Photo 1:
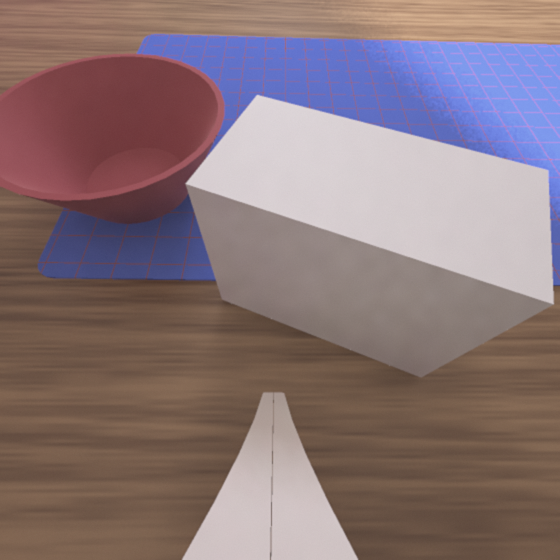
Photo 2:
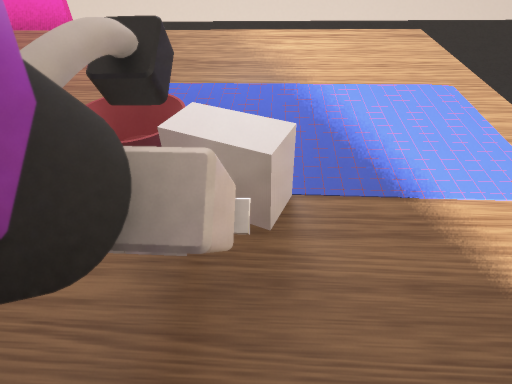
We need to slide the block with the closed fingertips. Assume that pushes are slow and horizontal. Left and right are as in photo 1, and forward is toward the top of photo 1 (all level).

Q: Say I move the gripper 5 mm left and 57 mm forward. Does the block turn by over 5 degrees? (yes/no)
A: yes
